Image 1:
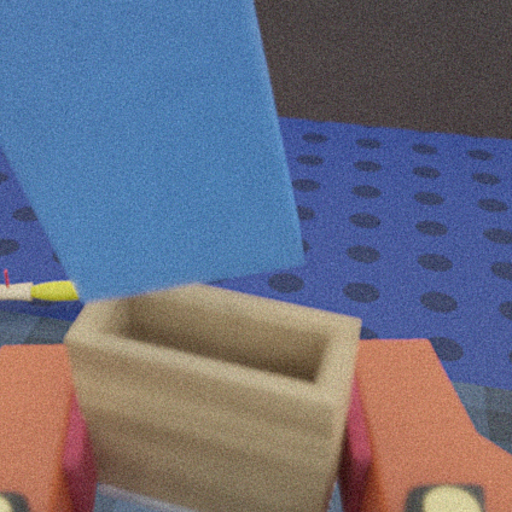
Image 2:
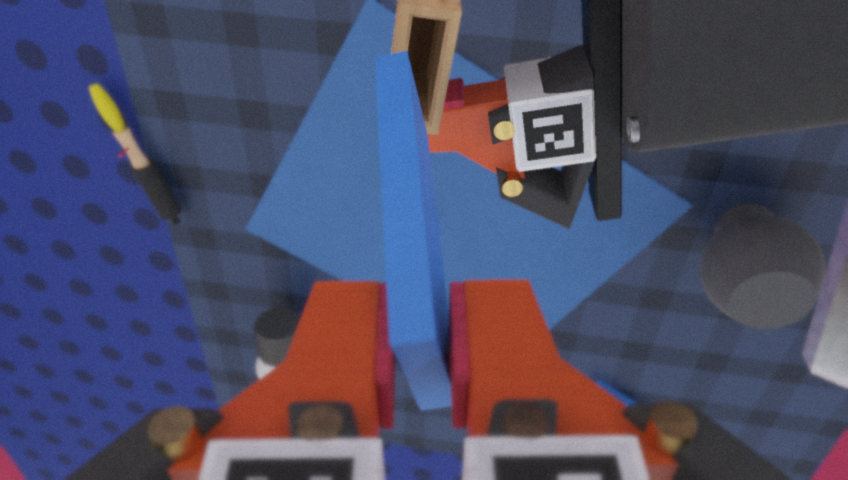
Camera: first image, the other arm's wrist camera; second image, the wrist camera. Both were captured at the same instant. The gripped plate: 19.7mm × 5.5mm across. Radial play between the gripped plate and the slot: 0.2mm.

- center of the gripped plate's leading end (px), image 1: [191, 264]
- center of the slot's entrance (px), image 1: [213, 329]
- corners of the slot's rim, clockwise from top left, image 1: [123, 284], [331, 331], [315, 380], [97, 327]
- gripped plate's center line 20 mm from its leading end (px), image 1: [121, 66]
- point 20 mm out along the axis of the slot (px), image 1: [206, 137]
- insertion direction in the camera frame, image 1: [0.02, 0.72, 0.69]
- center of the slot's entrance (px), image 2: [421, 73]
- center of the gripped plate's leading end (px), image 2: [403, 98]
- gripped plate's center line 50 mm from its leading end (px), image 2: [424, 345]
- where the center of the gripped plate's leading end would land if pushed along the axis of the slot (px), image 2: [403, 86]
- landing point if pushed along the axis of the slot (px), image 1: [194, 301]

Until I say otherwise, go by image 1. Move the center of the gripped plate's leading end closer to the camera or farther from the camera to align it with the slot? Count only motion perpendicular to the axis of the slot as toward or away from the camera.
closer

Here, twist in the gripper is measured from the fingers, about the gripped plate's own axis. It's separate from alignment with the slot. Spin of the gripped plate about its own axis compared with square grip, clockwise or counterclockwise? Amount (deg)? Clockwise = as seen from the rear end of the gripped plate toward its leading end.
counterclockwise, 10°

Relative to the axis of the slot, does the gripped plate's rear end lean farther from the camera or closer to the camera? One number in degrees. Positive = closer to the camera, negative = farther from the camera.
1

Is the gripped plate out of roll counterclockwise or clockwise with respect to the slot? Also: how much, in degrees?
counterclockwise, 19°

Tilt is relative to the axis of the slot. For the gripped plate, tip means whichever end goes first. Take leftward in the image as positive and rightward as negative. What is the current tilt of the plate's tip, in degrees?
-12°
